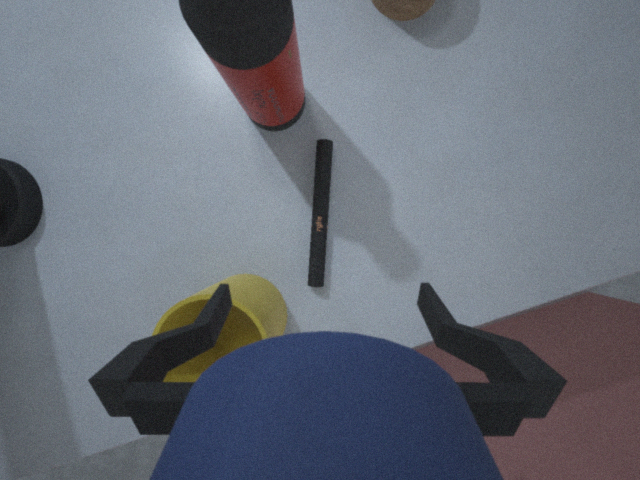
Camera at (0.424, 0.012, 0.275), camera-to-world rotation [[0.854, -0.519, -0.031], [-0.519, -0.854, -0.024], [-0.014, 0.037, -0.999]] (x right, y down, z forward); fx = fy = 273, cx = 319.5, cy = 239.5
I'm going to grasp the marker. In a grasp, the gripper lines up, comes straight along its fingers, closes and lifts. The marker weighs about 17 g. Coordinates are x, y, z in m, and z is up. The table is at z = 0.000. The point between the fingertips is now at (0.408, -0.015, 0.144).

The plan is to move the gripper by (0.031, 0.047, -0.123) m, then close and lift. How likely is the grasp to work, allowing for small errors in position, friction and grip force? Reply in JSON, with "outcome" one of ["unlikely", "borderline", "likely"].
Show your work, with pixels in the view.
Open fingertips: (277, 203) and (376, 202)
Their height above the table: 0.021 m
Way in: clear.
Between the pads: nothing. They close 0.003 m short of it.
Answer: {"outcome": "unlikely"}
